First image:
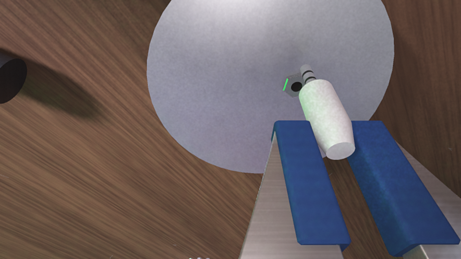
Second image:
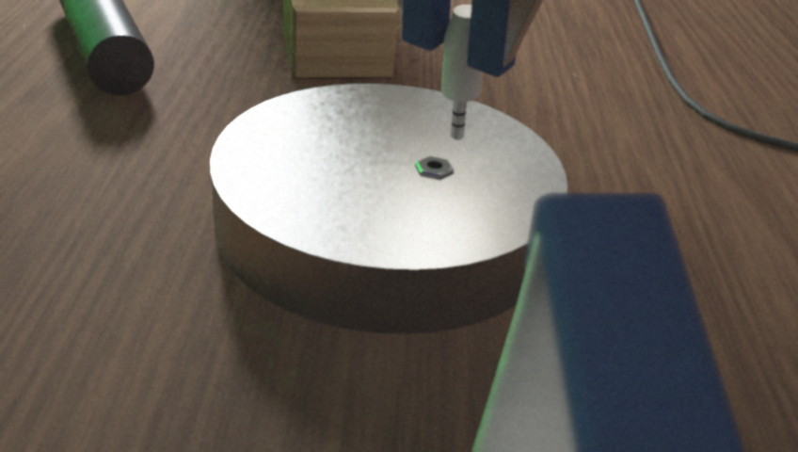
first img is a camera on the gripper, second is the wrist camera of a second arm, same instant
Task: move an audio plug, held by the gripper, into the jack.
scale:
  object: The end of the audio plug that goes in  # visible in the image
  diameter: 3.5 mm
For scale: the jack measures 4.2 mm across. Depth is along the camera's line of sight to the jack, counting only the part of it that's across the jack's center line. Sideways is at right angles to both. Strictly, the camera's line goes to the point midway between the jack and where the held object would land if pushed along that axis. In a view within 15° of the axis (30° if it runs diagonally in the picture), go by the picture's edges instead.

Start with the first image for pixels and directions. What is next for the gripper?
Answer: Tilt the audio plug's tail end 3° right and 7° towards the camera, pivoting on its leading end. Move the audio plug 5.2 mm left and 7.7 mm away from the camera. Then slide it straight in.
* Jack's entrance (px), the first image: (296, 86)
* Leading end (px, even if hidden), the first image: (304, 68)
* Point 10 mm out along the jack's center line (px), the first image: (302, 100)
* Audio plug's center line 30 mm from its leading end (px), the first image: (332, 132)
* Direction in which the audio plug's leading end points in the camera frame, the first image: [-0.01, -0.71, 0.70]
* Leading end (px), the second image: (457, 137)
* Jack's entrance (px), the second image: (434, 165)
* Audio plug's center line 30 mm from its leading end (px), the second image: (465, 33)
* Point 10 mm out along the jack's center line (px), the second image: (439, 130)
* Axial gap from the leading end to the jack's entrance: 4.4 mm
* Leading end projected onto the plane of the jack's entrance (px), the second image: (455, 152)
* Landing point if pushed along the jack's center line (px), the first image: (301, 62)
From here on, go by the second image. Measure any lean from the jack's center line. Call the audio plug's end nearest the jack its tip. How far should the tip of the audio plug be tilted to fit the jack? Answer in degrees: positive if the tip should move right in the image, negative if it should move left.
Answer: -3°
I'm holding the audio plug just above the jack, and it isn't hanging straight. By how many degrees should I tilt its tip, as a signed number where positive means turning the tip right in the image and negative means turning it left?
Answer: -3°
